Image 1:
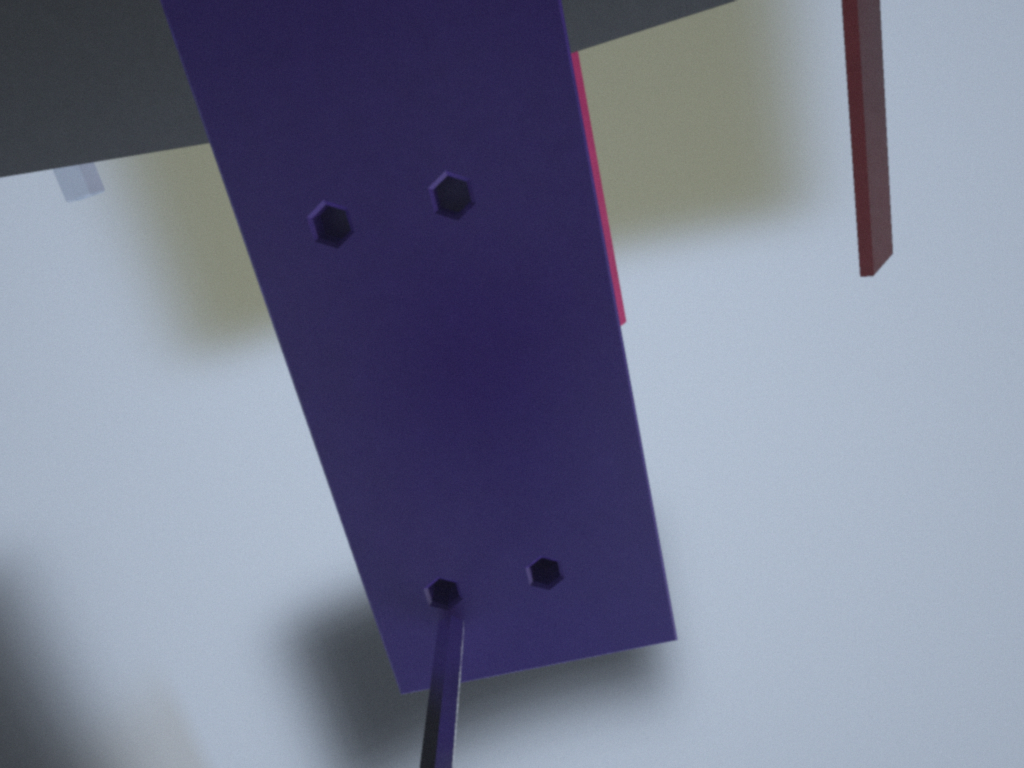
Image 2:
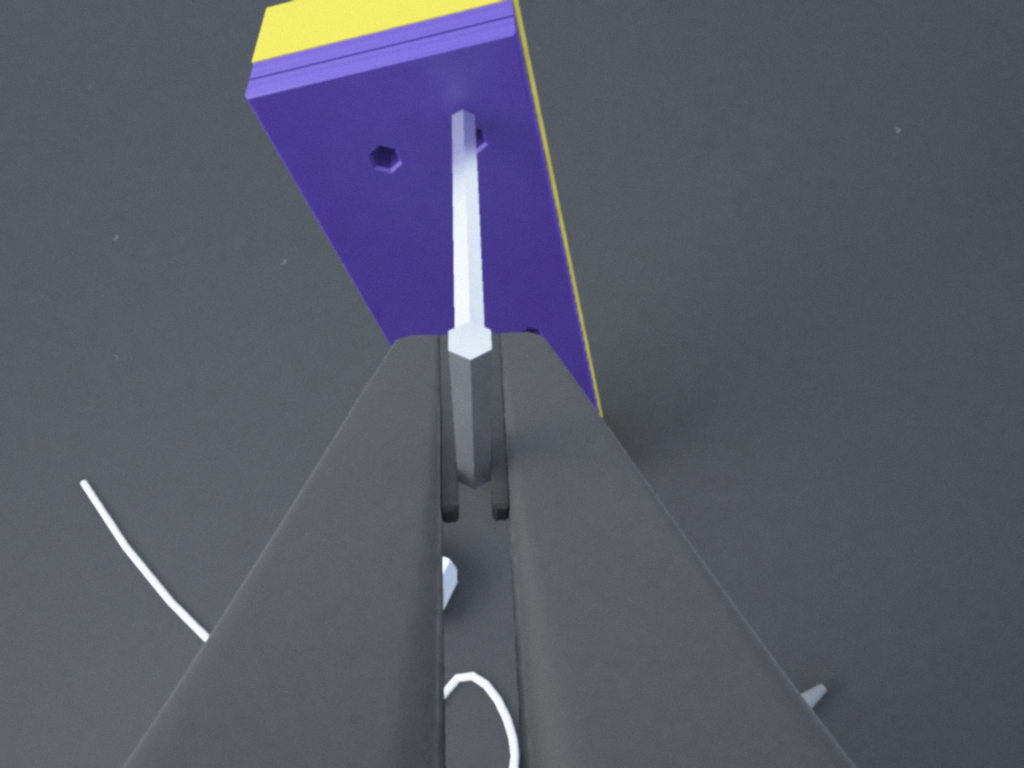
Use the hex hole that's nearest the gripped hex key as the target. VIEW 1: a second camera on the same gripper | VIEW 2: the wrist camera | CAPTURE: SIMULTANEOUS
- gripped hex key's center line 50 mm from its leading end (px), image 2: x=470, y=362
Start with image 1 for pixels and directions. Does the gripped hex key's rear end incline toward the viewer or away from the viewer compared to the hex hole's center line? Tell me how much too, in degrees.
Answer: 0°
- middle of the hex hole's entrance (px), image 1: x=443, y=593
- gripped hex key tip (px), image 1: x=451, y=626
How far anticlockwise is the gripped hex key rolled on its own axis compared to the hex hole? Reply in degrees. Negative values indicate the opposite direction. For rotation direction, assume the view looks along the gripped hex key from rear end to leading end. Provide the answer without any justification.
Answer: -14
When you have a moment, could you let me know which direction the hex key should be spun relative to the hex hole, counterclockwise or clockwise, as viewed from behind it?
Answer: Counterclockwise
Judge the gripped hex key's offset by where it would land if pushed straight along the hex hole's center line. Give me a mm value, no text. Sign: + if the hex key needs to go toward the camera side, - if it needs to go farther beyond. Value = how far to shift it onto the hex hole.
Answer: 4.7
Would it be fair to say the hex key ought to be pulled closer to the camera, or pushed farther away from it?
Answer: pulled
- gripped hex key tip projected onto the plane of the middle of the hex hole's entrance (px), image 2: x=463, y=115
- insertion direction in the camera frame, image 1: [-0.02, -0.32, 0.95]
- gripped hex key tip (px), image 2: x=463, y=120
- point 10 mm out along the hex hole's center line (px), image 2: x=472, y=178
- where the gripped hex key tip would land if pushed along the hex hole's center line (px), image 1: x=451, y=621
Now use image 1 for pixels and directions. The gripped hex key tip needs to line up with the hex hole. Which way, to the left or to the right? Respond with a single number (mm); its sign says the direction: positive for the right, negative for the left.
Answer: -1.7
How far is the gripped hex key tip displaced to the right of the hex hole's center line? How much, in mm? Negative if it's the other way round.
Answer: +1.7
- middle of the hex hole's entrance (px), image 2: x=471, y=140
